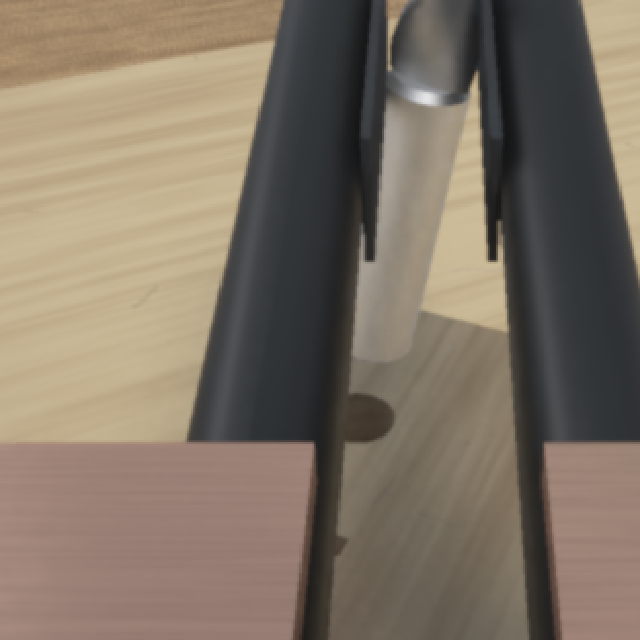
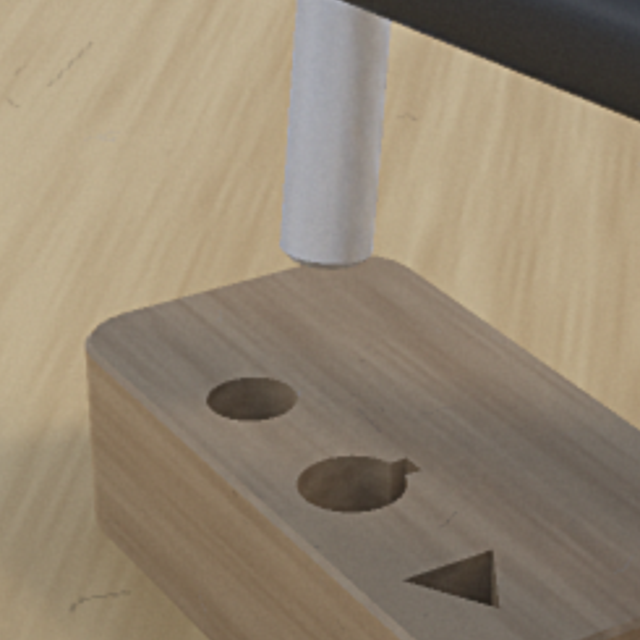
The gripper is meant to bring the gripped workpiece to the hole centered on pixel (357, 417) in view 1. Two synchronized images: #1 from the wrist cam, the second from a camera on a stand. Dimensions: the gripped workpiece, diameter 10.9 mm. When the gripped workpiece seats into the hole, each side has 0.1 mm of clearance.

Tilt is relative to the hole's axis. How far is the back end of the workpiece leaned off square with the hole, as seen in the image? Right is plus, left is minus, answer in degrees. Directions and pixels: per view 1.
8°
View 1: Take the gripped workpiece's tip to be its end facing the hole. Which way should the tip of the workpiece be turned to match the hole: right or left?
Right
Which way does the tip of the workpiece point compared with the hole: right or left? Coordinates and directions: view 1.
Left
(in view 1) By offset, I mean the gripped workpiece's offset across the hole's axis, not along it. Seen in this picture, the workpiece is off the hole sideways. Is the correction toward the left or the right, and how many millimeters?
Toward the left, 1 mm
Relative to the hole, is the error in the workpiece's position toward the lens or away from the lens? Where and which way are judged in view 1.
Toward the lens
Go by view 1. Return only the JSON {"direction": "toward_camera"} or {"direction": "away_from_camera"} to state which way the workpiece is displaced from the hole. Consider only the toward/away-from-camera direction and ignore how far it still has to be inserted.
{"direction": "toward_camera"}
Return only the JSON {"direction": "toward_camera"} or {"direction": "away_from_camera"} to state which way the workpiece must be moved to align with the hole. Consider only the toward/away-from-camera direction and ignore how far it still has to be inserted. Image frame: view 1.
{"direction": "away_from_camera"}
